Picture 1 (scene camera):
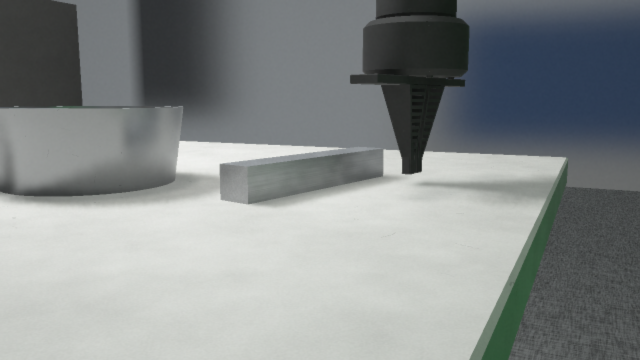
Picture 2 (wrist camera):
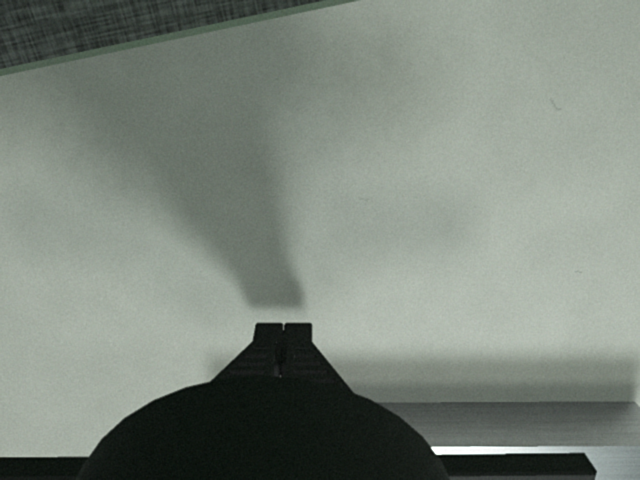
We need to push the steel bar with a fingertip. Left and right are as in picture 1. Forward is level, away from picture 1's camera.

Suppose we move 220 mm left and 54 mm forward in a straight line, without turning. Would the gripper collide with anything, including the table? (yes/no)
yes
